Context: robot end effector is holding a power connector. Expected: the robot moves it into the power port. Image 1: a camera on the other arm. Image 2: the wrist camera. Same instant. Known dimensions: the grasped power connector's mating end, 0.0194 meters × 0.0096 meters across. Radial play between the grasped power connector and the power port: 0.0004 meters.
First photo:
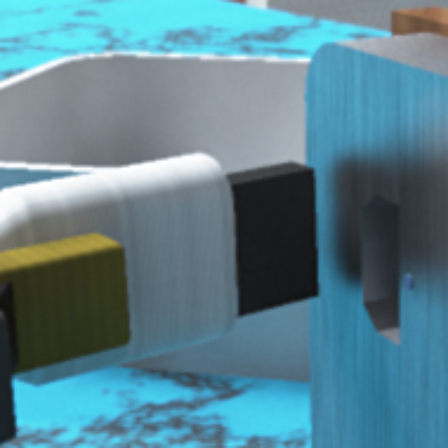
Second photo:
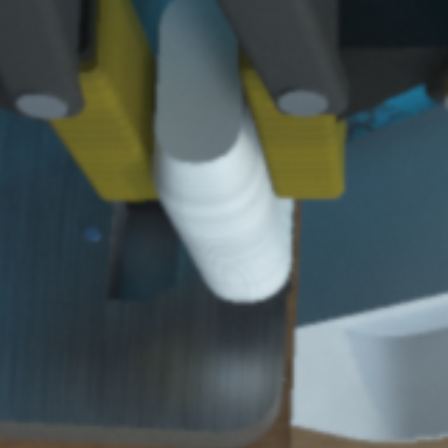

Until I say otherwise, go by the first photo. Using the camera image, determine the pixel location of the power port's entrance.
(380, 266)

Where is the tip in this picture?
(299, 225)

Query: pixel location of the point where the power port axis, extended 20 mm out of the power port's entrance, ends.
(249, 290)

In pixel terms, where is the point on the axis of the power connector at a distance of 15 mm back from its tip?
(212, 245)

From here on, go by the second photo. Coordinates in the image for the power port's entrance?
(145, 238)

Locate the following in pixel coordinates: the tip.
(261, 248)

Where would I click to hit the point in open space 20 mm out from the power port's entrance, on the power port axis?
(129, 184)

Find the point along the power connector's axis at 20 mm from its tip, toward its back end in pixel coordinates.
(242, 194)

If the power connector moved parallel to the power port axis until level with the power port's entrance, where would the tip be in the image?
(261, 256)

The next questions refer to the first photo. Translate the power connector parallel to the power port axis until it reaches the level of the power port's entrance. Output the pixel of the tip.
(320, 222)

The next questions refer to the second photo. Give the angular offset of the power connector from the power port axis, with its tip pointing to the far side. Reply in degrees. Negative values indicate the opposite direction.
-2

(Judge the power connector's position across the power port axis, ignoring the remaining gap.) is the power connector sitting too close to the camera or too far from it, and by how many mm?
too close to the camera, 5 mm

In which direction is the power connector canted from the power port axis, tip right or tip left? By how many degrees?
7° right

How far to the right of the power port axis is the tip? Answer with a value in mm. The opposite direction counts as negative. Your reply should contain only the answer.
17

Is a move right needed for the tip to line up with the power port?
no

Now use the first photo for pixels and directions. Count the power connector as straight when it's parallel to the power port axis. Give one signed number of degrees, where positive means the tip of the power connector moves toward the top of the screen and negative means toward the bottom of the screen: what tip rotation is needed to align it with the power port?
-3

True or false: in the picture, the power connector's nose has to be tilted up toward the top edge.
False

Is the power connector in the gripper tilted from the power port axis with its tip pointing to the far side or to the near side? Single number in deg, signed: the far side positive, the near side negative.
7

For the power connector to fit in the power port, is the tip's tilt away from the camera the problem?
Yes
